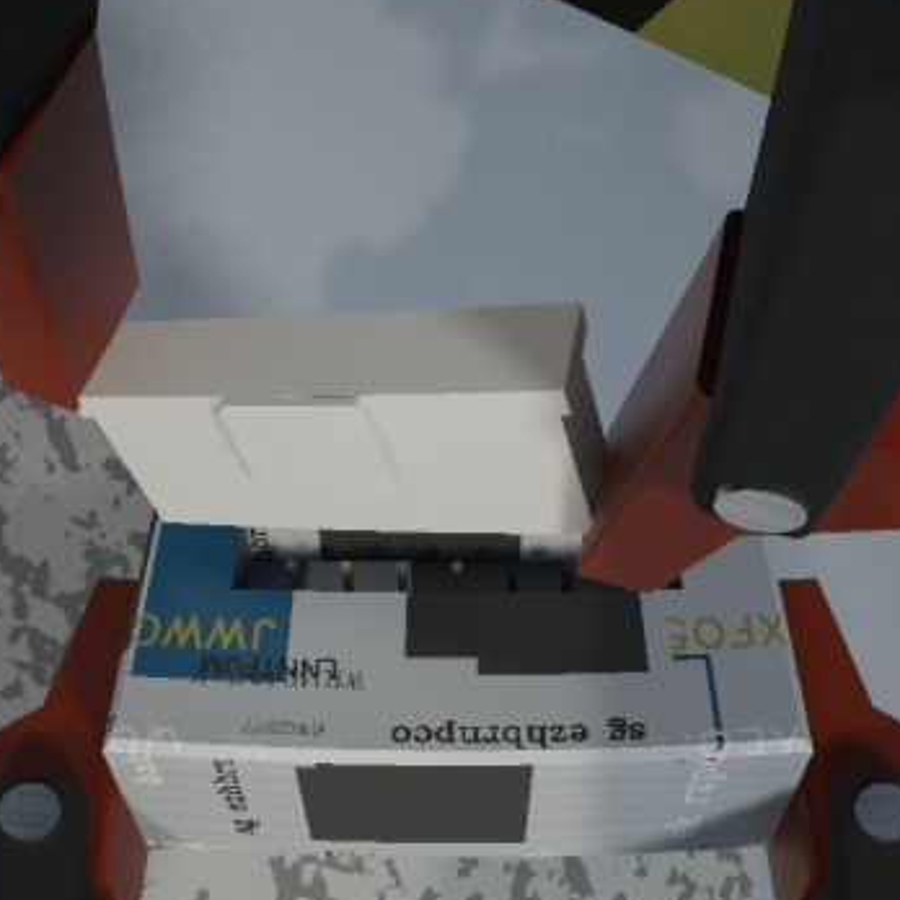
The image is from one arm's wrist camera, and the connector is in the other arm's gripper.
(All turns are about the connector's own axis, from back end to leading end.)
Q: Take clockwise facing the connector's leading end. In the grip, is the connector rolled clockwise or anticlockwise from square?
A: clockwise
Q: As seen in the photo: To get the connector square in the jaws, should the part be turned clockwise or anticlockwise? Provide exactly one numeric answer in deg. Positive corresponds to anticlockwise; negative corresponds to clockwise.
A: -2
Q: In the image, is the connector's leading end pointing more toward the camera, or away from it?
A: away
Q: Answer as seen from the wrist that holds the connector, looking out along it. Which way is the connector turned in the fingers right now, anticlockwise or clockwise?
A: anticlockwise
